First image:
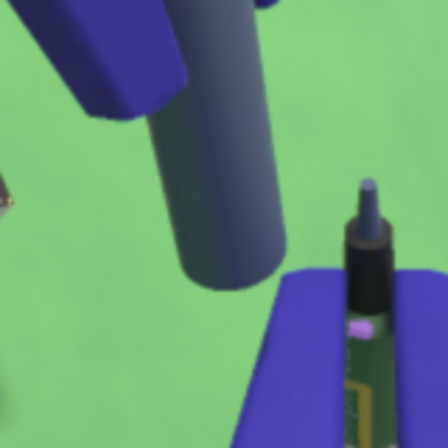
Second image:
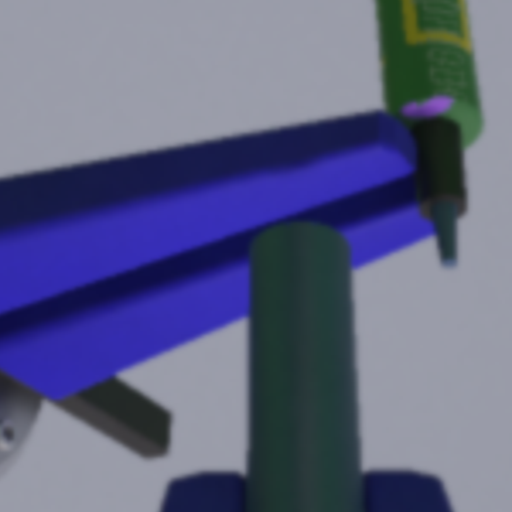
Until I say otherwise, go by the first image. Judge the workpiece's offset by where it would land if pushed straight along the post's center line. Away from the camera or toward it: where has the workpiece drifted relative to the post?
Toward it
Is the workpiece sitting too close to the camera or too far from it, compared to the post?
Too close
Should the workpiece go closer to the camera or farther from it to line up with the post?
Farther
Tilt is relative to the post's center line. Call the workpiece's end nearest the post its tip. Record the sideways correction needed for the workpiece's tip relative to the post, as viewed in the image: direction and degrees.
Left, 2°
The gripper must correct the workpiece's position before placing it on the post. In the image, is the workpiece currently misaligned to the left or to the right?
To the left
